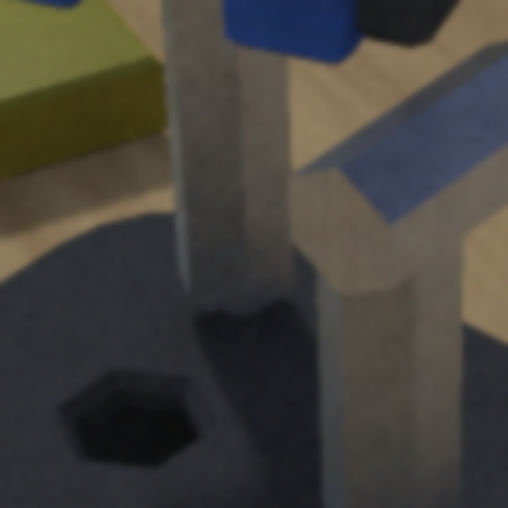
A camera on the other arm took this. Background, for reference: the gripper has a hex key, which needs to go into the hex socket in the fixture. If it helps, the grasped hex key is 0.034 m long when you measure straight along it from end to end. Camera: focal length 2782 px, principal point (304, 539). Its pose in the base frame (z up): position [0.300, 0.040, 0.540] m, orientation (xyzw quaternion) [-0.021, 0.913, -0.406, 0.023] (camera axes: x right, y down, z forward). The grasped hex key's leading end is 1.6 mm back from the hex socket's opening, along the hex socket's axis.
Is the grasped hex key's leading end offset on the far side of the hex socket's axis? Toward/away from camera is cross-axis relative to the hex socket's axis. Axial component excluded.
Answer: Yes
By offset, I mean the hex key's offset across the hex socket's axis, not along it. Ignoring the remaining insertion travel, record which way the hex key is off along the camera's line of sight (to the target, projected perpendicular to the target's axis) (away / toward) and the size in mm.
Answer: Away, 9.2 mm
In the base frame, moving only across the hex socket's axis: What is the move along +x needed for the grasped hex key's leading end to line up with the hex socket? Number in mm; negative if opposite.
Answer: +4.8
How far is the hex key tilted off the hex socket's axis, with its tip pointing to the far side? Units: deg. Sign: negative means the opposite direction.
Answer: 0
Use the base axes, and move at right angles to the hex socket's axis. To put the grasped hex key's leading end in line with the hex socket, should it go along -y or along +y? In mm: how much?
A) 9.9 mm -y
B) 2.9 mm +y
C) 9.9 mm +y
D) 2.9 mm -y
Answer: C
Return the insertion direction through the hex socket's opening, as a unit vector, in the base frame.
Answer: [0.00, 0.00, -1.00]
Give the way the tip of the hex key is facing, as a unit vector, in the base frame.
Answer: [0.00, 0.00, -1.00]
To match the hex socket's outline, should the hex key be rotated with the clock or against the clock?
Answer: against
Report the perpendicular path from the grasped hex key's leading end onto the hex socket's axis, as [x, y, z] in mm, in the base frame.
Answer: [4.8, 9.9, 0.0]
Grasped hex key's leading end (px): (237, 284)
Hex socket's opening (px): (135, 417)
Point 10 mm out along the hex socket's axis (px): (123, 267)
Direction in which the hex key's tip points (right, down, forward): [0.02, 0.74, 0.67]
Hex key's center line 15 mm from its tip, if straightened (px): (225, 54)
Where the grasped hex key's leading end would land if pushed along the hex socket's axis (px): (238, 307)
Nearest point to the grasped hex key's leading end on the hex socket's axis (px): (134, 394)
